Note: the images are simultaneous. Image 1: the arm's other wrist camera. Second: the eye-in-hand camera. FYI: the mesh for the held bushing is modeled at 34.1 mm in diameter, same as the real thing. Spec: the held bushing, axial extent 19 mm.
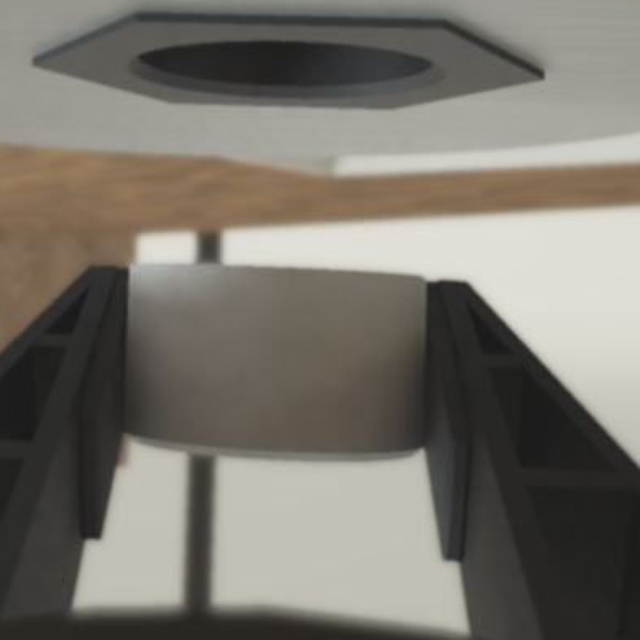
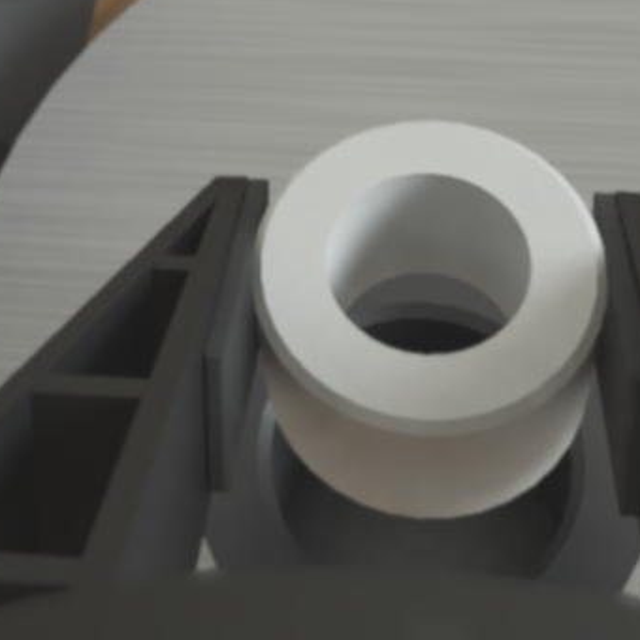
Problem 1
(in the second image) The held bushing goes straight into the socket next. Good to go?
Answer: Yes. It's lined up and straight, so push it straight in.
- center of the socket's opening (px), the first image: (284, 73)
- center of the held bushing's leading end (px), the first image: (276, 270)
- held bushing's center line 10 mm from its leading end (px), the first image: (274, 359)
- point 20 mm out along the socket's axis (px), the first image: (280, 241)
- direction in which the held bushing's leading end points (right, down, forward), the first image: [0.04, -0.98, 0.20]
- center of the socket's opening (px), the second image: (419, 449)
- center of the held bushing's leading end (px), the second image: (425, 355)
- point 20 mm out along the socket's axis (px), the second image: (421, 369)
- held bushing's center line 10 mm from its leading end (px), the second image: (426, 308)
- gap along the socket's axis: 23.4 mm
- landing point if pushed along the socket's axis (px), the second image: (423, 450)
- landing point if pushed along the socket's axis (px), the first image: (280, 72)
